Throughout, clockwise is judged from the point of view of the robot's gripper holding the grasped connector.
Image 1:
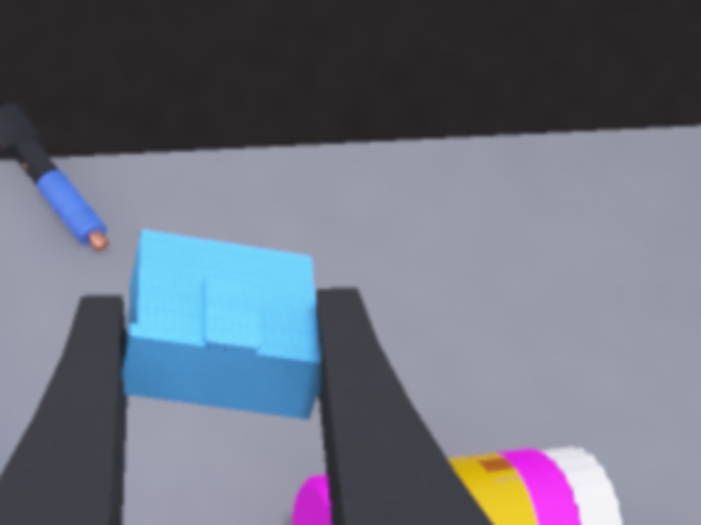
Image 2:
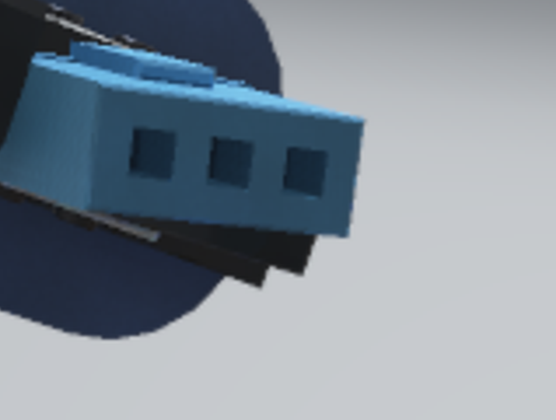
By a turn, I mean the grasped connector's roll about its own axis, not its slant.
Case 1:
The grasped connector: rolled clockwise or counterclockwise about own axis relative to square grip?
Clockwise
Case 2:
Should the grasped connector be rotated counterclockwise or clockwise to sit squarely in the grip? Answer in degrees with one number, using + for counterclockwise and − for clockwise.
13
